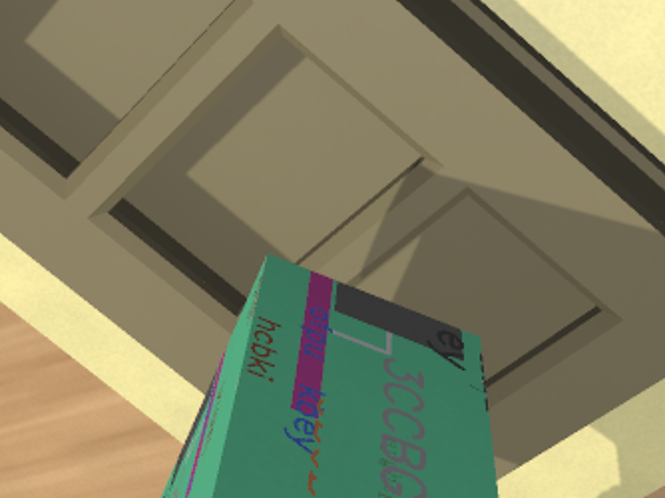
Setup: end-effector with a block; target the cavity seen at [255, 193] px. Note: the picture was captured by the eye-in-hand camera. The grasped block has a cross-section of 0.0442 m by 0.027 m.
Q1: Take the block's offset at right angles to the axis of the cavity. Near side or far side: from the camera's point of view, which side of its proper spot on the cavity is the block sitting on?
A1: Far side
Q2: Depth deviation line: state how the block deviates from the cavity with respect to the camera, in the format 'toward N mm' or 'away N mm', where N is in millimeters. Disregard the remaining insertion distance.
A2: away 8.0 mm
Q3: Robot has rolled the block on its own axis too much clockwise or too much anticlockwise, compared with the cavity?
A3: anticlockwise
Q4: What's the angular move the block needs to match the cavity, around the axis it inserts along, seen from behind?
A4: 20 degrees clockwise
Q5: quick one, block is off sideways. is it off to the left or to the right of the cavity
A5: to the right
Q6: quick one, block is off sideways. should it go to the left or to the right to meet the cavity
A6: to the left
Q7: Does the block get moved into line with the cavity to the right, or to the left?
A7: left
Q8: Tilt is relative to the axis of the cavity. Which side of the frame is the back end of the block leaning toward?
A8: Right
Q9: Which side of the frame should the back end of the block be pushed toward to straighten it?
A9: Left
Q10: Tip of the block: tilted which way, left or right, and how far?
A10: 3° to the left
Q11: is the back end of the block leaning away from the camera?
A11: no
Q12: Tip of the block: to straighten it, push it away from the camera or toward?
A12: Toward
